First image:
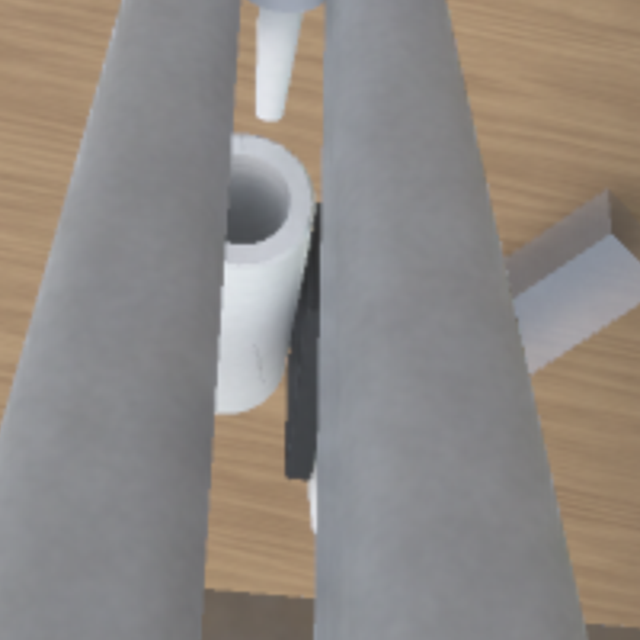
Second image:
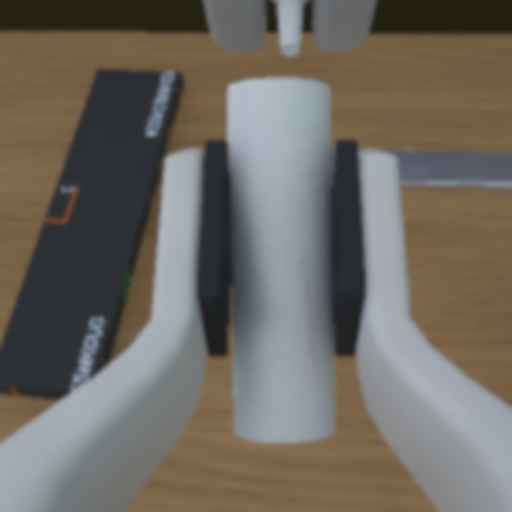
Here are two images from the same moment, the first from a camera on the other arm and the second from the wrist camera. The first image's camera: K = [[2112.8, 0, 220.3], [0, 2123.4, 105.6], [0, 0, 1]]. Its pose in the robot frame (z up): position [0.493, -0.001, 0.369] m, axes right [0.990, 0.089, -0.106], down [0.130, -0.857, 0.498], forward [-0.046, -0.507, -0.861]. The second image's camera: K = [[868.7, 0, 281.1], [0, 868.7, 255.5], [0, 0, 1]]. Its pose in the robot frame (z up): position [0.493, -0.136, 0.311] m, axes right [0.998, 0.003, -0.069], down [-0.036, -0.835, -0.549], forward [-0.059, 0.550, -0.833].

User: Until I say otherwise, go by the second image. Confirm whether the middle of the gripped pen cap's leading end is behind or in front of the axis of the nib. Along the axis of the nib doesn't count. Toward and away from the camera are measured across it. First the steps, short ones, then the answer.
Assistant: The second image: leading end at (278, 86), nib at (290, 49)
The first image: leading end at (242, 199), nib at (269, 113)
Let g be the gap along the axis, d the offset away from the second image's camera, and s the offset to the right in the second image
s ≈ -1.2 mm
In the second image it looks 3.4 mm out along the axis: 0.71 g + 0.7 d + 0.01 s = 3.4
In the first image it looks 5.9 mm out along the axis: 0.84 g - 0.54 d - 0.02 s = 5.9
Solving: g = 6.1 mm, d = -1.3 mm
Answer: In front
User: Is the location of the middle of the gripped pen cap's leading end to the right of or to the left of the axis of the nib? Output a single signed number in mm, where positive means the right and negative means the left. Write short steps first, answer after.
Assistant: Leading end at (278, 86), nib at (290, 49)
Gap along the axis ≈ 6.1 mm
Pushed straight on, it lands at (278, 40)
Its miss has a component of 11.6 px to the left
Scale that way ≈ 10.04 px/mm
Offset = 11.6 / 10.04 = 1.2 mm
Answer: -1.2
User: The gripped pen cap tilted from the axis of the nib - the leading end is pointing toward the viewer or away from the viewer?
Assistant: Toward
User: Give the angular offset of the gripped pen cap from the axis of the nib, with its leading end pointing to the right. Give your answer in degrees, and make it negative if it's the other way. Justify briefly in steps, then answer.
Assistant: Leading end at (278, 86)
30 mm back along its center line: (284, 400)
If it were straight, that would be at (278, 379)
The difference has a component of 5.6 px to the right
At about 11.52 px/mm, that's 5.6 / 11.52 = 0.5 mm
Its tail end leans asin(0.5 / 30) = 1° that way, so its leading end points to the left
Answer: -1
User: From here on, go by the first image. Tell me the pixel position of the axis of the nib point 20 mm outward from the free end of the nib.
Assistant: (241, 351)
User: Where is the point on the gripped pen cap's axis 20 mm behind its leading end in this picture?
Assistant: (231, 300)
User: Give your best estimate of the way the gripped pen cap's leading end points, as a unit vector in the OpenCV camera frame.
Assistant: [0.03, -0.42, -0.91]
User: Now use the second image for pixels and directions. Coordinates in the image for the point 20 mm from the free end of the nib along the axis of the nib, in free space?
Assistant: (291, 215)
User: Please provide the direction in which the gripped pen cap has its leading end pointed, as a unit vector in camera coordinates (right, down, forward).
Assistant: [-0.02, -1.00, -0.02]
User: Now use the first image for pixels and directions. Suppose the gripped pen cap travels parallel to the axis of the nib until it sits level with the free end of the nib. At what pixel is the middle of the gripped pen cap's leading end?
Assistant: (250, 122)
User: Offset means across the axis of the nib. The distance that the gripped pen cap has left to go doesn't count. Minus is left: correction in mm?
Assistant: 1.1 mm
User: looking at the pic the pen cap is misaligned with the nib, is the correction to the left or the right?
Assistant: to the right
